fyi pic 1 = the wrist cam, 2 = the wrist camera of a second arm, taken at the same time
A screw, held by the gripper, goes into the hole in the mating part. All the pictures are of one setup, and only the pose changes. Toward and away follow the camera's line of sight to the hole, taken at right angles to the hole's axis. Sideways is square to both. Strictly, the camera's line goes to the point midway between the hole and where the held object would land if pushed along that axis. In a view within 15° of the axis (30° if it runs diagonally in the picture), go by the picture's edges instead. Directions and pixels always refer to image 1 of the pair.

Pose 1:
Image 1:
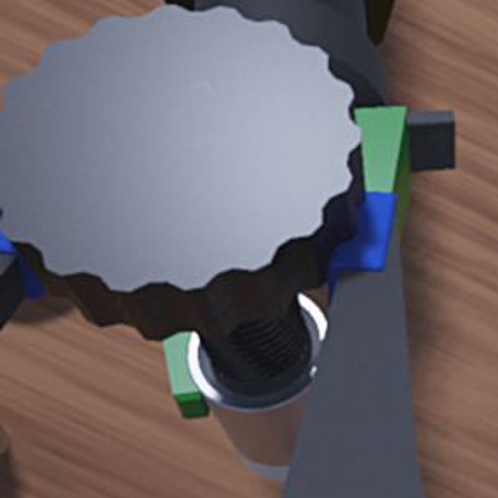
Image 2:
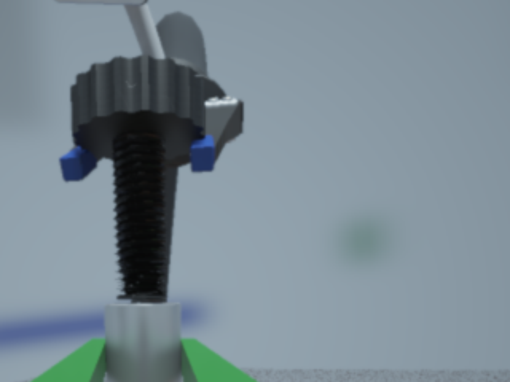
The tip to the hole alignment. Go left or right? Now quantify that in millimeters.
Left, 0.1 mm

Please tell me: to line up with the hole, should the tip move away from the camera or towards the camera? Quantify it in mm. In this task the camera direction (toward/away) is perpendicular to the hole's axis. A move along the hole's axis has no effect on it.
Towards, 0.1 mm

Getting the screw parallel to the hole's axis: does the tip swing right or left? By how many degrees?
0°

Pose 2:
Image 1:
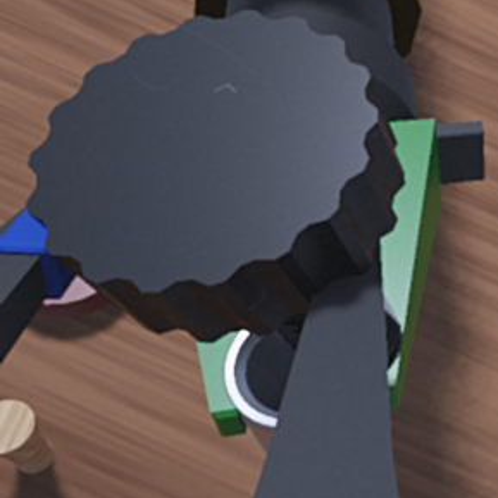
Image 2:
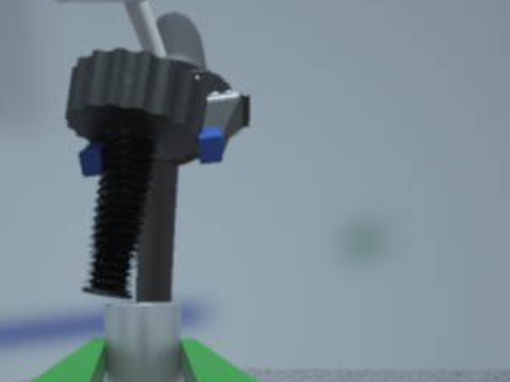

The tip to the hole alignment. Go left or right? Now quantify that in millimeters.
Left, 12.8 mm

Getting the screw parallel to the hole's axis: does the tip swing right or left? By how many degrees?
Left, 10°

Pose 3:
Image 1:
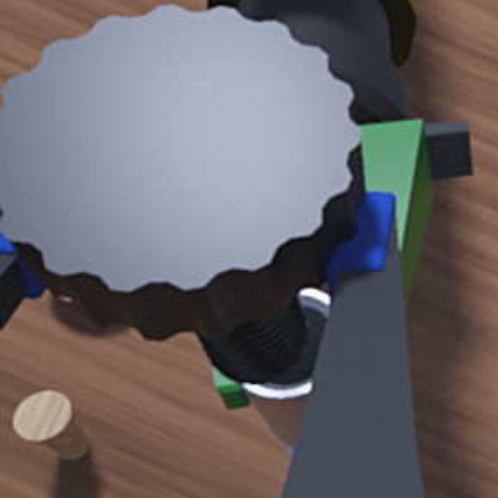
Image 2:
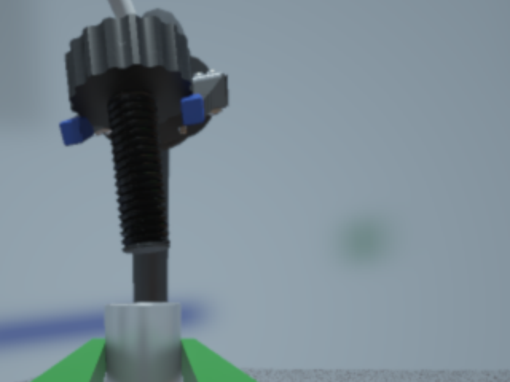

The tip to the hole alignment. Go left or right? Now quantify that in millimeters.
Right, 5.4 mm

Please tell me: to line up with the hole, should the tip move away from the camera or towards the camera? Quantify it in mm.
Away, 7.4 mm

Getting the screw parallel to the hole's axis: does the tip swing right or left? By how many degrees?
Right, 4°

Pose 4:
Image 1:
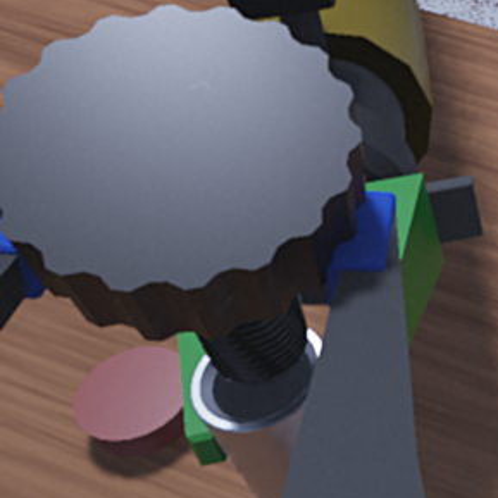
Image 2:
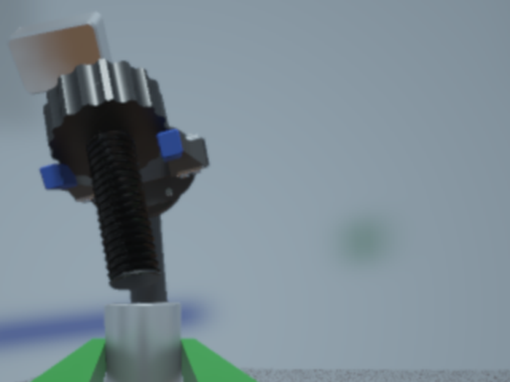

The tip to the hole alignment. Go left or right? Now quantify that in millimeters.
Left, 2.9 mm

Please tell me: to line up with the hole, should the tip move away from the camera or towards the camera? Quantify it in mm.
Towards, 0.7 mm

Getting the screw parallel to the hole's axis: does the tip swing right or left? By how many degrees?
Right, 3°

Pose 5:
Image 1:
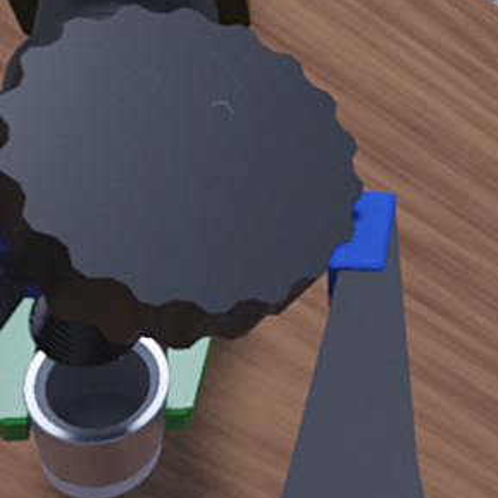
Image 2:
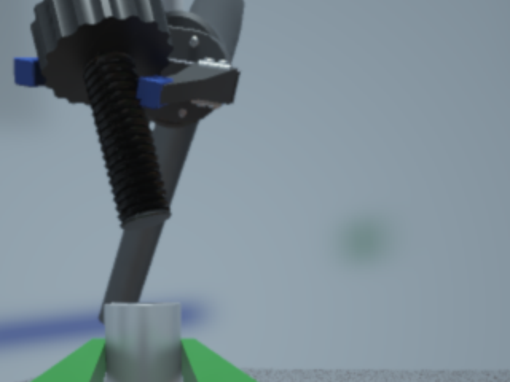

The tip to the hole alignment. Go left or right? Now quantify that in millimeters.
Right, 1.6 mm

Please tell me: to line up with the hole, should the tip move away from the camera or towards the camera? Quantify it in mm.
Towards, 2.6 mm

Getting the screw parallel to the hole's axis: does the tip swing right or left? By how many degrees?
Right, 12°
